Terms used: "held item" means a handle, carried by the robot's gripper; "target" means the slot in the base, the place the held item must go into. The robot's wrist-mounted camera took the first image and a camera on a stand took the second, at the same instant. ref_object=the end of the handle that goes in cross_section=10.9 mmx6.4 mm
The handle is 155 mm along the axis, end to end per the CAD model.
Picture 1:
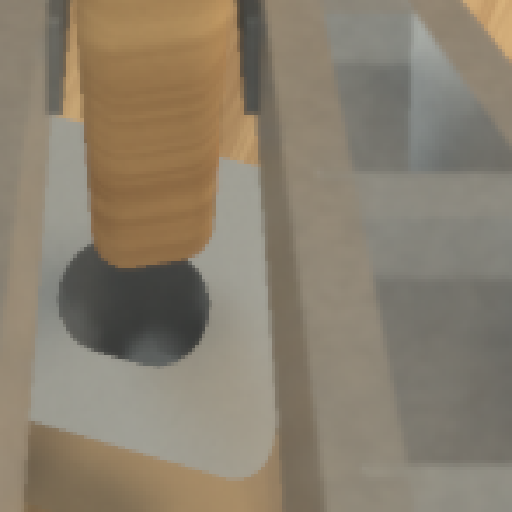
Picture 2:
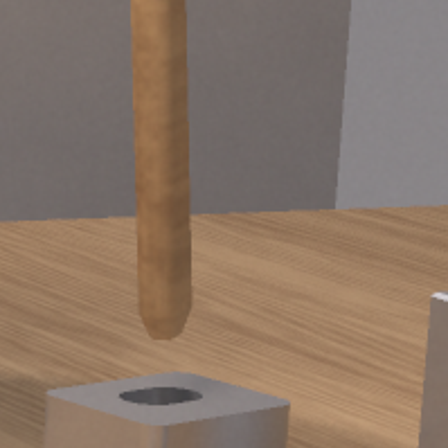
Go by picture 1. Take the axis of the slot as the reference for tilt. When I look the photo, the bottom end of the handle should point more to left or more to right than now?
right
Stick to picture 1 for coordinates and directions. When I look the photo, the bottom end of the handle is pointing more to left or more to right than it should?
left
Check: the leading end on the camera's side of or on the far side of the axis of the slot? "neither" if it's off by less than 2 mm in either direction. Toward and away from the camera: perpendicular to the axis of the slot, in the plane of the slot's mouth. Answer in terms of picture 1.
neither
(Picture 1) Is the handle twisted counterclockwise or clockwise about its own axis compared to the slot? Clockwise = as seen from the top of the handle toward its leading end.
Counterclockwise
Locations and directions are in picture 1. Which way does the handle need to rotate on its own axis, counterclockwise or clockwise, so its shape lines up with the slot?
Clockwise
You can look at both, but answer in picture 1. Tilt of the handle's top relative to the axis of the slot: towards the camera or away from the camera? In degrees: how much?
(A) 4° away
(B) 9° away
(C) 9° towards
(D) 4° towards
D
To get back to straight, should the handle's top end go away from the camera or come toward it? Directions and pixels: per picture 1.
Away
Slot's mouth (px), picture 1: (133, 301)
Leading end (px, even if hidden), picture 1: (152, 238)
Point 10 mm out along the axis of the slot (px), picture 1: (120, 264)
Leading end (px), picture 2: (166, 334)
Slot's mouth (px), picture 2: (161, 396)
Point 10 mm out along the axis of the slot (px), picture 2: (164, 333)
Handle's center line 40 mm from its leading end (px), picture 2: (160, 75)
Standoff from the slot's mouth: 0.0105 m
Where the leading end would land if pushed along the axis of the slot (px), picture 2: (162, 401)
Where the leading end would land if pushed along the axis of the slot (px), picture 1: (164, 278)
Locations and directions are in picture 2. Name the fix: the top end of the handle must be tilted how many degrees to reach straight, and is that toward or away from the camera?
4 degrees away from the camera
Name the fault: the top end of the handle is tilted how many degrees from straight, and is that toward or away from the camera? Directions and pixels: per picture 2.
4 degrees toward the camera
